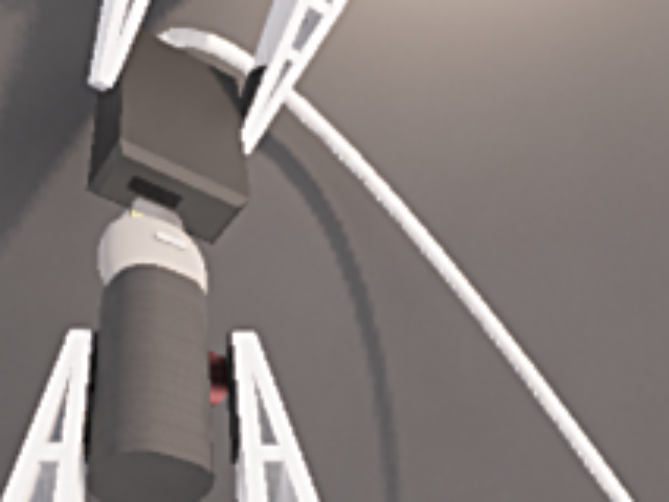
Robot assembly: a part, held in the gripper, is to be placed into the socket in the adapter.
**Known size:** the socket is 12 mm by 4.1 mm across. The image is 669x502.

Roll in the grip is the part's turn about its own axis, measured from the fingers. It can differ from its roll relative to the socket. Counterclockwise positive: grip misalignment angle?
-29°
